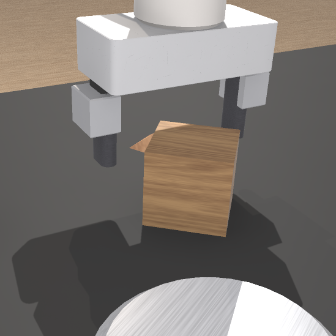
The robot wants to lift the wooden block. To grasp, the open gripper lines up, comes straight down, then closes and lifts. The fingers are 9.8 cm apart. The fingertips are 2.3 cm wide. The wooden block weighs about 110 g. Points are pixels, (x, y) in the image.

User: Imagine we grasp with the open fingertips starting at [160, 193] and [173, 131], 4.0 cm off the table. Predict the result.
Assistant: It's held firmly, and lifts cleanly.
